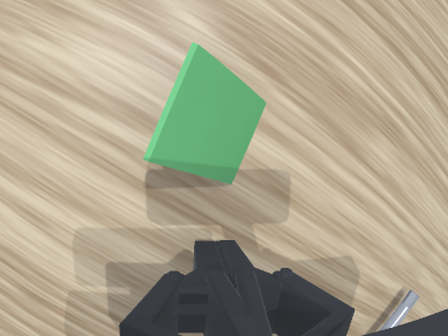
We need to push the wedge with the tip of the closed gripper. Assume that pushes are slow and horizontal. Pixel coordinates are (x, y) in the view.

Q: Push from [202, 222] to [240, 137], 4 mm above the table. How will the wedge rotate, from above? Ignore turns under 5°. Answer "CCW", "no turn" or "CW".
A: CCW
